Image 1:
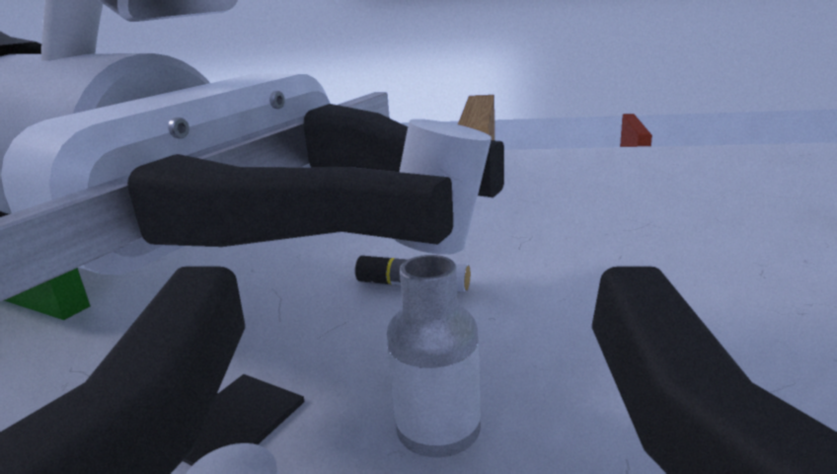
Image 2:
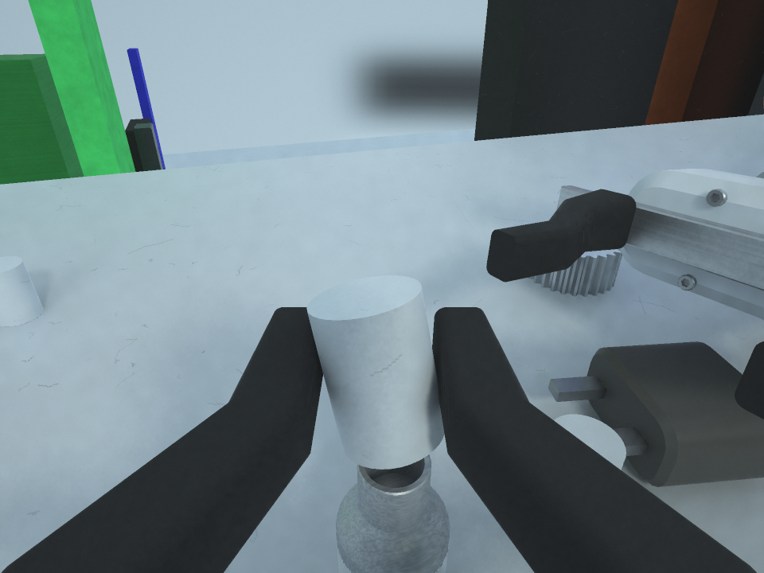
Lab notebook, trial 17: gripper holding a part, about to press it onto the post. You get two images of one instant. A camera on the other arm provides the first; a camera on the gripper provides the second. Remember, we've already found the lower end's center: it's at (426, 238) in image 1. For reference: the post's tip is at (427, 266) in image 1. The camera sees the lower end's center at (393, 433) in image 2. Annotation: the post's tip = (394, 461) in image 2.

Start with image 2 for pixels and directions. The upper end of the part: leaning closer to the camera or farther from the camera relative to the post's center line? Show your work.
If it were straight, the part would be seen about 43° from end-on
It's seen about 54° from end-on
Its upper end leans 54 - 43 = 11° farther from the camera, so its lower end points closer to the camera
Final answer: farther
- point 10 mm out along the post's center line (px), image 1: (425, 226)
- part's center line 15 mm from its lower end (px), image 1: (440, 175)
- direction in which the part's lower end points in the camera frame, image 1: [-0.19, 0.92, 0.33]
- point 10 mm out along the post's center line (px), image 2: (395, 420)
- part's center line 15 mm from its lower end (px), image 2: (376, 355)
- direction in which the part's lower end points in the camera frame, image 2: [0.19, 0.93, 0.31]
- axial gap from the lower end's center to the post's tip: 6.9 mm
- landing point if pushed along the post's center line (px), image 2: (392, 461)
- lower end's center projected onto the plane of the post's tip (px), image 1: (428, 266)
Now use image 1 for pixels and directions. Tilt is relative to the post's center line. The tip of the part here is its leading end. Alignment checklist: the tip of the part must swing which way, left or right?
right
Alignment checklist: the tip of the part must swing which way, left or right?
right
